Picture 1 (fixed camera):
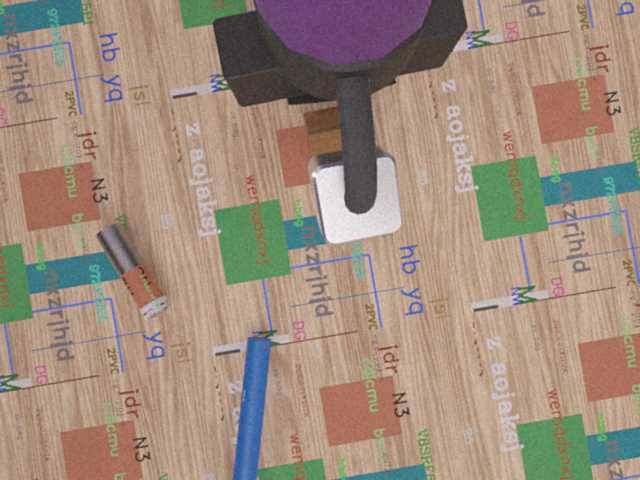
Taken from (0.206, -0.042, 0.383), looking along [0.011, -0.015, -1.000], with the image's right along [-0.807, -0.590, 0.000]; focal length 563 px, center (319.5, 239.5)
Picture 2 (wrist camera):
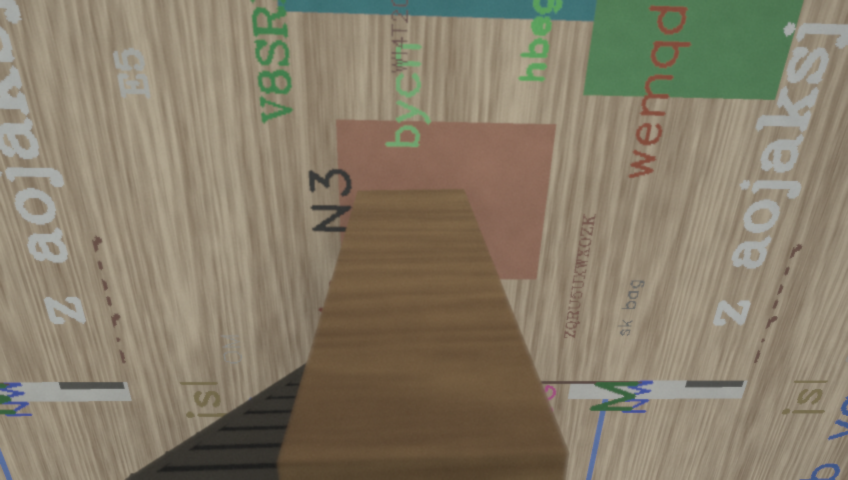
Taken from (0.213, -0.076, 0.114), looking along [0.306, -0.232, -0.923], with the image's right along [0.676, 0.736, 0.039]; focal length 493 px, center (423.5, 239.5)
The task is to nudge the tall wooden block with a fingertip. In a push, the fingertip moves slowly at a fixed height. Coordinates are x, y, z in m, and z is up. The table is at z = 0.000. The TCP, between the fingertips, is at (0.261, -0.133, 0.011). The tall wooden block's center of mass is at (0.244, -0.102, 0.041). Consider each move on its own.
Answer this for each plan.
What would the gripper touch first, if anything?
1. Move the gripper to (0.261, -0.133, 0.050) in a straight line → Nothing
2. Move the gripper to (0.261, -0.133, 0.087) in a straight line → Nothing
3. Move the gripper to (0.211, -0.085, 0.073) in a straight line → The tall wooden block
